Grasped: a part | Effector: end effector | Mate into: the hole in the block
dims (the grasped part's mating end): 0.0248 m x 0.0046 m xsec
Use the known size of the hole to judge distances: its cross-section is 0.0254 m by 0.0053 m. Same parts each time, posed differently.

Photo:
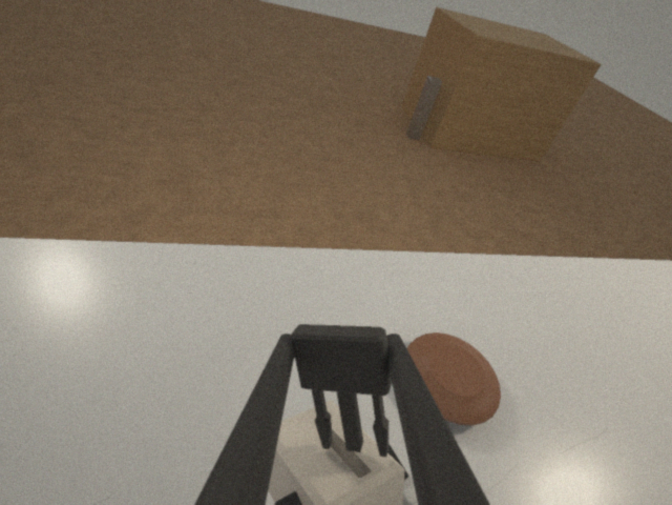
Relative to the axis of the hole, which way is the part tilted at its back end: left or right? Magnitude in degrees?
left, 8°

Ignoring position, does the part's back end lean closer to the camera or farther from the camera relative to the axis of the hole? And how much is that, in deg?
closer, 4°

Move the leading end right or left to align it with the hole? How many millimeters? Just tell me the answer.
left, 4.2 mm

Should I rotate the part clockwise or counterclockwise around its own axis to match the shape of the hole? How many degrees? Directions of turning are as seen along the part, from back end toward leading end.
clockwise, 39°

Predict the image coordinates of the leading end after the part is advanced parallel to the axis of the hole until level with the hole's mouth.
(355, 454)

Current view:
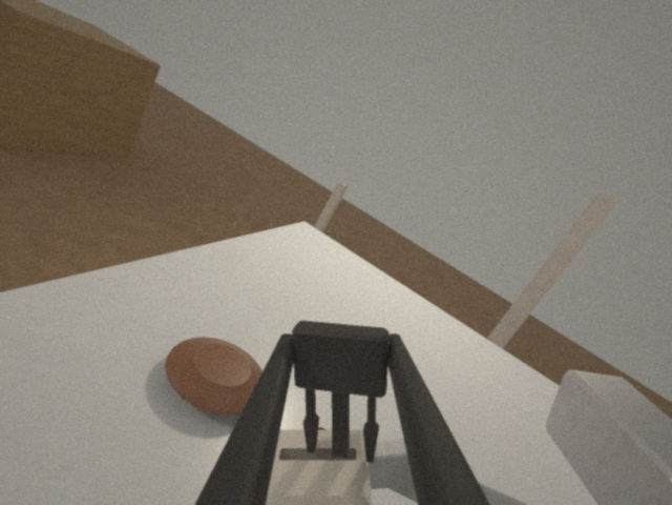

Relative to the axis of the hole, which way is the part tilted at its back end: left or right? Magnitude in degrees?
0°

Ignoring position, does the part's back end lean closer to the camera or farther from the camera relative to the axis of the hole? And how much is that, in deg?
0°

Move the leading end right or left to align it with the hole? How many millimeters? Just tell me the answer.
left, 7.6 mm

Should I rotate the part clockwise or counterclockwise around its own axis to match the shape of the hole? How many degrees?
counterclockwise, 12°

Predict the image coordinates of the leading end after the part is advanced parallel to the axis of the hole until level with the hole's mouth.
(340, 452)

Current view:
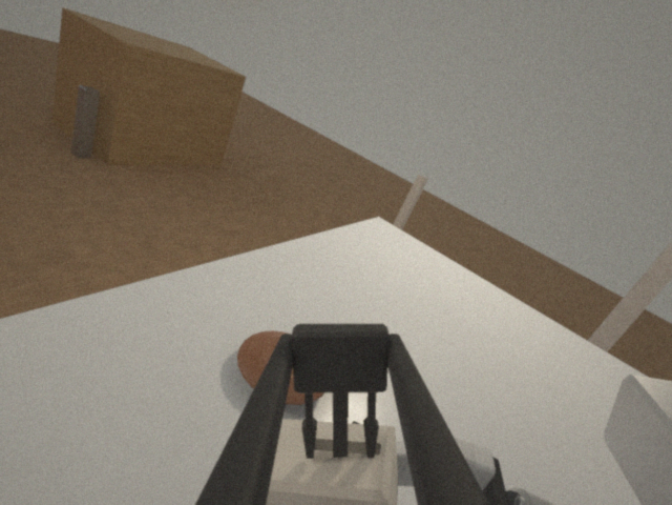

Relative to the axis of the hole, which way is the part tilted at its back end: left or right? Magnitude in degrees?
right, 5°

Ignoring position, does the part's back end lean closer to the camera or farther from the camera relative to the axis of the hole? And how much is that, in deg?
0°

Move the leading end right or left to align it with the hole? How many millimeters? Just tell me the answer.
right, 1.4 mm

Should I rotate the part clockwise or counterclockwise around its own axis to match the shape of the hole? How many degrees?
clockwise, 12°

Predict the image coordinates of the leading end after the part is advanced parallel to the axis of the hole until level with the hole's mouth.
(340, 456)

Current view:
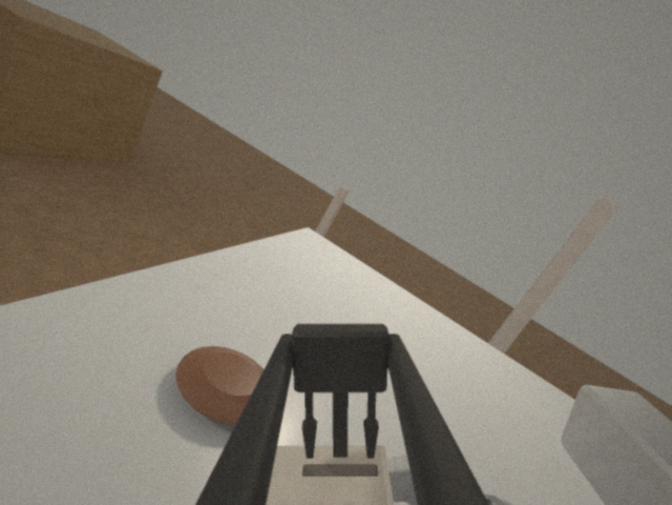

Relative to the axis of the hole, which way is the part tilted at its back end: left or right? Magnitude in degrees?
0°

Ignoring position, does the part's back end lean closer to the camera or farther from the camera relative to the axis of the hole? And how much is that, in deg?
0°

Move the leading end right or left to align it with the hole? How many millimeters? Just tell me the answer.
0.0 mm

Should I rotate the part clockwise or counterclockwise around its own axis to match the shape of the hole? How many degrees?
0°

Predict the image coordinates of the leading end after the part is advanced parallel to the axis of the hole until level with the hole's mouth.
(340, 470)

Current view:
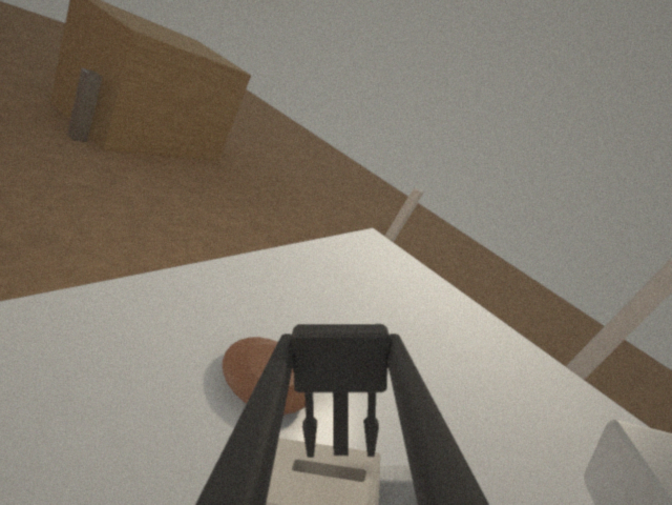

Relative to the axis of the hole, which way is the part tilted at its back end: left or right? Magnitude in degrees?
0°

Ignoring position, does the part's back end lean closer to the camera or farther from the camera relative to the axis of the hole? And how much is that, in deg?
closer, 1°

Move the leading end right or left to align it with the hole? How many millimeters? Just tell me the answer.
left, 4.1 mm

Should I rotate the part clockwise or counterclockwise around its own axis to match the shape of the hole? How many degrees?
clockwise, 11°

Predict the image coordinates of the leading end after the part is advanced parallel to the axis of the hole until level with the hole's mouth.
(340, 473)

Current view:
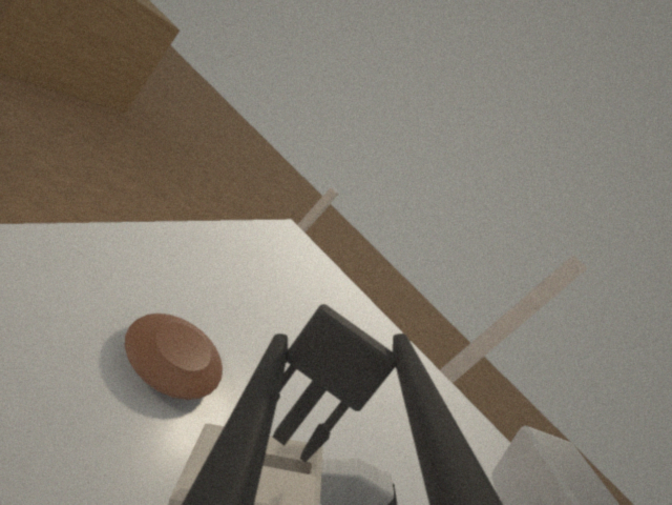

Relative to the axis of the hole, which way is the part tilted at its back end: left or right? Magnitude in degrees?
right, 21°

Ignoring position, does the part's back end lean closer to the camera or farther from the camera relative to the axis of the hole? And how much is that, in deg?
farther, 1°

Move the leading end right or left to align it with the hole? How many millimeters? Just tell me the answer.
0.0 mm

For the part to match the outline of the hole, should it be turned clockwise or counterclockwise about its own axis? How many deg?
counterclockwise, 10°

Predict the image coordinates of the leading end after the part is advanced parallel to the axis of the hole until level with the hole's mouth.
(274, 461)

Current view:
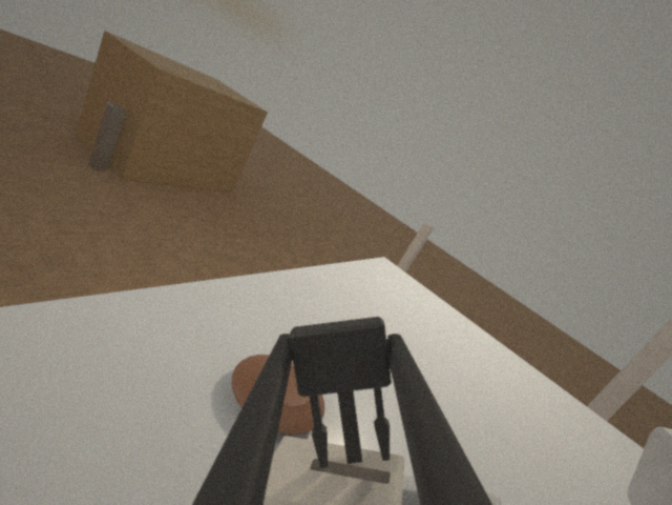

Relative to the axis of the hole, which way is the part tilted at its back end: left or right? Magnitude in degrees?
left, 9°

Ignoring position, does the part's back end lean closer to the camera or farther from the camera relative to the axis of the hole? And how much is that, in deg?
farther, 1°

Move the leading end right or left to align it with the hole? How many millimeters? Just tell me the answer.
left, 1.5 mm

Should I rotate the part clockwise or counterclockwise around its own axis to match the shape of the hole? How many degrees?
clockwise, 13°

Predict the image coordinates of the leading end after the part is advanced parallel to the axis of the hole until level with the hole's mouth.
(354, 466)
